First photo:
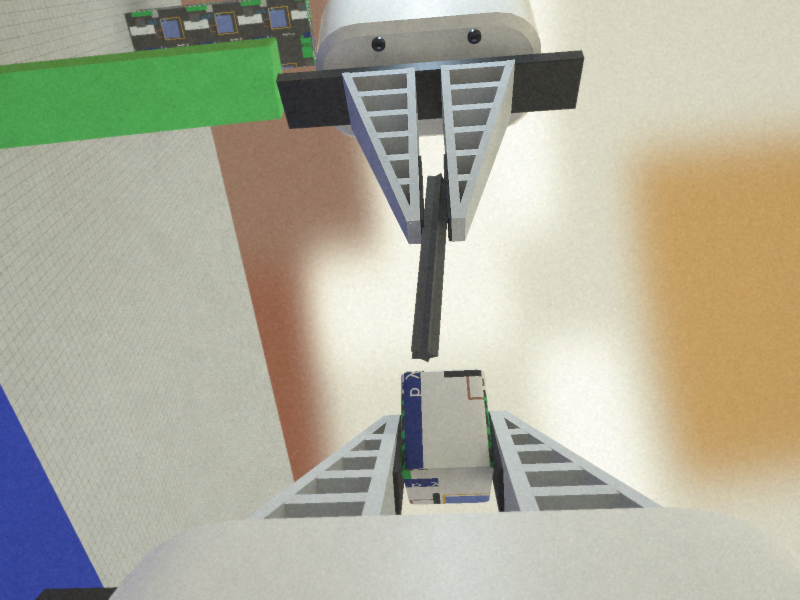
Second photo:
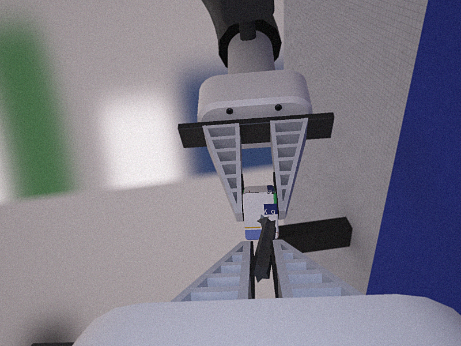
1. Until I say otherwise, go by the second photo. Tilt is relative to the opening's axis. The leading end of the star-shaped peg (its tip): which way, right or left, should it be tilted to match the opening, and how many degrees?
Left, 6°

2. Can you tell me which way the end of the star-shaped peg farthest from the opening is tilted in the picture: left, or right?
Left

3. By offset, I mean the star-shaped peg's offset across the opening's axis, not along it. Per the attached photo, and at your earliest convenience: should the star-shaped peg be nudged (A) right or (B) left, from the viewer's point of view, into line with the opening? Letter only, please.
B

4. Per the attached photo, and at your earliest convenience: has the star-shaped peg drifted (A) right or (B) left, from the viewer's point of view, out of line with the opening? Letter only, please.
A

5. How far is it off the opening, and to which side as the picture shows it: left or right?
3 mm to the right
